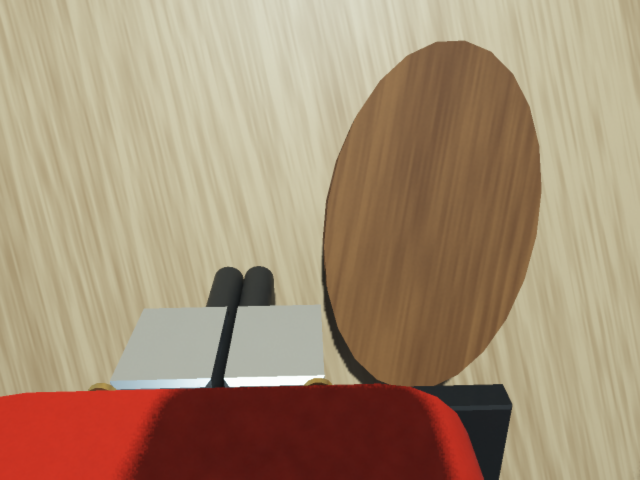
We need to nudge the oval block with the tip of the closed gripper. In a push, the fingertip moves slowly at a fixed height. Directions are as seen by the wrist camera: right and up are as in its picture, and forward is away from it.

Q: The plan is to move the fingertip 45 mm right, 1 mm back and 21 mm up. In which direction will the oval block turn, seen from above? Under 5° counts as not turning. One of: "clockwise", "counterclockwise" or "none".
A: none
